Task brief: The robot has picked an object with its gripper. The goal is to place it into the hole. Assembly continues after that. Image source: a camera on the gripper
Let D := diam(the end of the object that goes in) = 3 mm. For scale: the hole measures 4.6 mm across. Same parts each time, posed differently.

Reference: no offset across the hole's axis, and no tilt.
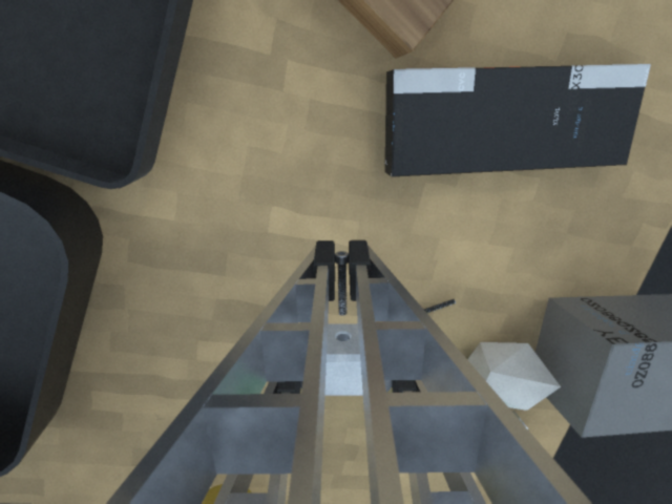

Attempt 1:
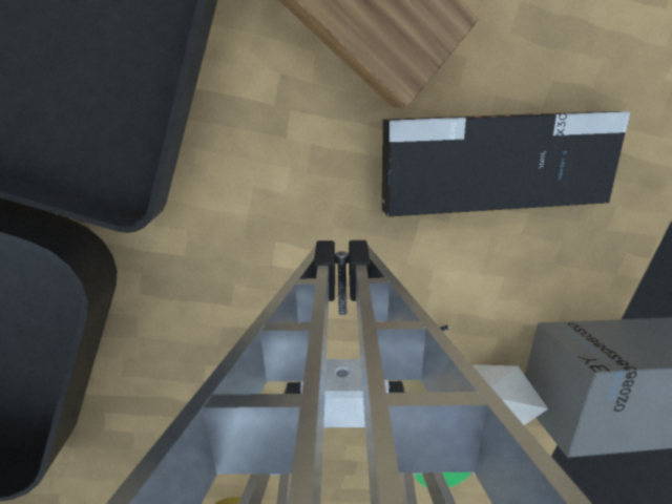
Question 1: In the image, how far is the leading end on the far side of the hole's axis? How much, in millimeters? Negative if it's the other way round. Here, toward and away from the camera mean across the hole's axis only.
-4
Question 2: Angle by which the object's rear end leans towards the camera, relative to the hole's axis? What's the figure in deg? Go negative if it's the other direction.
0.0
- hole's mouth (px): (342, 371)

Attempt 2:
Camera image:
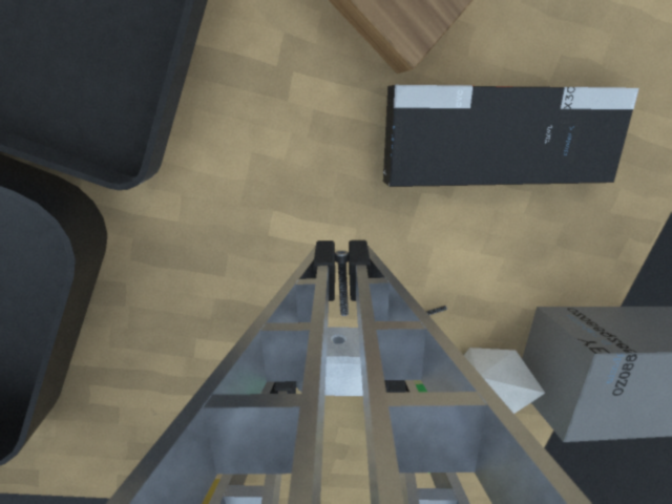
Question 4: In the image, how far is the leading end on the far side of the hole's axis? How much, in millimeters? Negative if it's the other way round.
-6
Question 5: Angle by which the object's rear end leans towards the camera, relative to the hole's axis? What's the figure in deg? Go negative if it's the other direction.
-2.7
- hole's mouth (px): (338, 338)

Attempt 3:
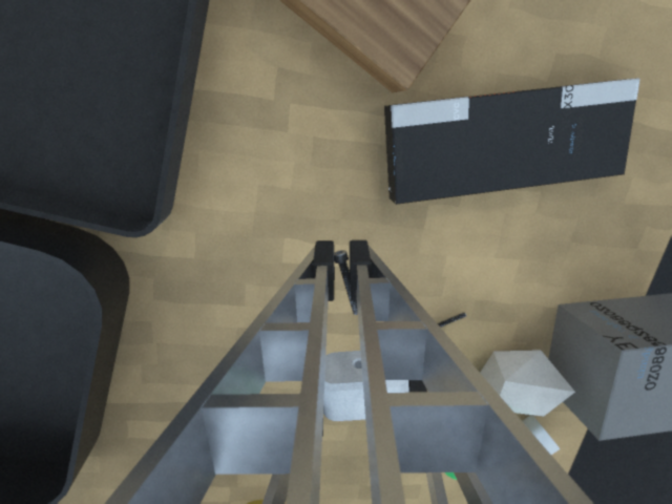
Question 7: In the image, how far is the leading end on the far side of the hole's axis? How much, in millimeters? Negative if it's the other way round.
-4
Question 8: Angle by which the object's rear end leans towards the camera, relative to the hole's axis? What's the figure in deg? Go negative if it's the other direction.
-3.8
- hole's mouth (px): (359, 363)

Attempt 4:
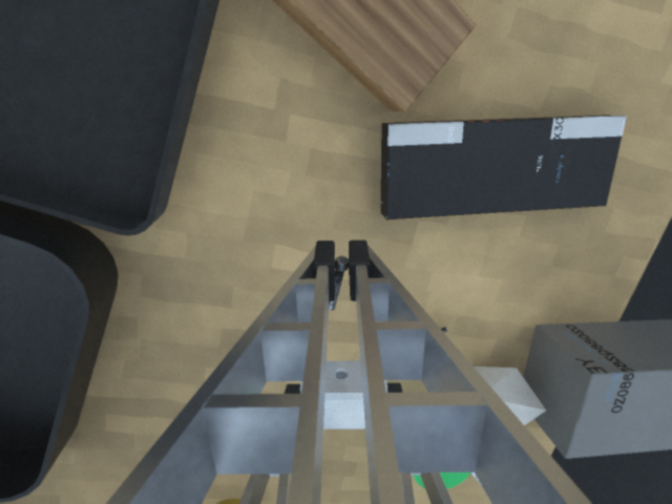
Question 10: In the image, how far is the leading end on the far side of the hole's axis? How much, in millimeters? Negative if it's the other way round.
0
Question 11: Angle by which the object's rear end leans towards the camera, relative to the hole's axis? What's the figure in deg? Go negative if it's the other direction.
15.0
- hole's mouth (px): (341, 373)

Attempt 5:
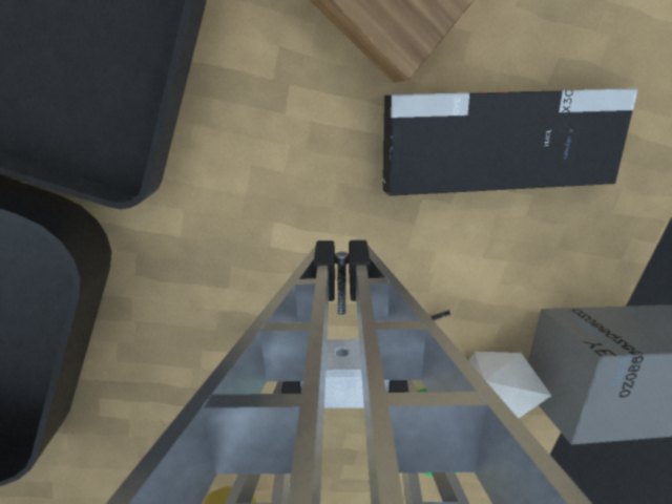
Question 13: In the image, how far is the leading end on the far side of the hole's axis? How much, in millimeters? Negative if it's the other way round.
-3
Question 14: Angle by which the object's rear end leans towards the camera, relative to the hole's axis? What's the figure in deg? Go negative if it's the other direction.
1.0
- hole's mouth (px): (341, 351)
